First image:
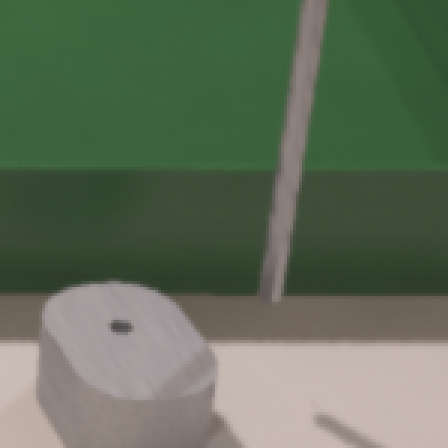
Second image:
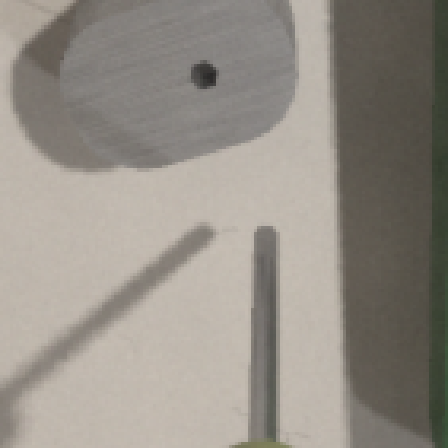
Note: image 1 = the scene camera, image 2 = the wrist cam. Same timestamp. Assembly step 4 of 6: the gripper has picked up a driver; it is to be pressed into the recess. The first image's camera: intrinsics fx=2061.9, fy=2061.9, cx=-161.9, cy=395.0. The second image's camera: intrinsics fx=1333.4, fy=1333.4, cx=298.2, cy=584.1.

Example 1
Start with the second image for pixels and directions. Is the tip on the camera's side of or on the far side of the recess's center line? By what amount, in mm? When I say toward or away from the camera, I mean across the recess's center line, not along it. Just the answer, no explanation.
Far side, 25 mm

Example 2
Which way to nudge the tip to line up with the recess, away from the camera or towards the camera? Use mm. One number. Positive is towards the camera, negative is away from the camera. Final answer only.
25

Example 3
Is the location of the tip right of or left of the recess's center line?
Right

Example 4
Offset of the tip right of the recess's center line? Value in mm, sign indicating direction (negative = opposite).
10

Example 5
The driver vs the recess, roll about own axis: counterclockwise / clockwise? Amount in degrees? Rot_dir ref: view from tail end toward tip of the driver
Hard to tell from this view: somewhere between 29° clockwise and 0°. I'd look again from closer, or from another side.

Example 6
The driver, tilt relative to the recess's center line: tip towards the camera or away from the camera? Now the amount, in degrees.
Away, 1°
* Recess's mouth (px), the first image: (121, 326)
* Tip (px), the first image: (269, 297)
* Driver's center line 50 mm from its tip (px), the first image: (310, 29)
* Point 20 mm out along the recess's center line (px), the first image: (133, 223)
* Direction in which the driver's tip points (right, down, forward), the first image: [-0.01, 0.81, 0.58]
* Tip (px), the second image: (266, 233)
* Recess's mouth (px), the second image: (203, 75)
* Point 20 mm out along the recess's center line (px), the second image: (199, 138)
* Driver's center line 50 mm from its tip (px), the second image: (263, 422)
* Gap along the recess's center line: 1 mm
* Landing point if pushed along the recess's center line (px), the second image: (266, 230)
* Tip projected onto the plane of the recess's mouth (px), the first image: (268, 303)

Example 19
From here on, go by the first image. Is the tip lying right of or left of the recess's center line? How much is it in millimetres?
Right, 24 mm

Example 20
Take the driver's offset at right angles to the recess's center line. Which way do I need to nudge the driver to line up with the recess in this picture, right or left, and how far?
Left, 24 mm
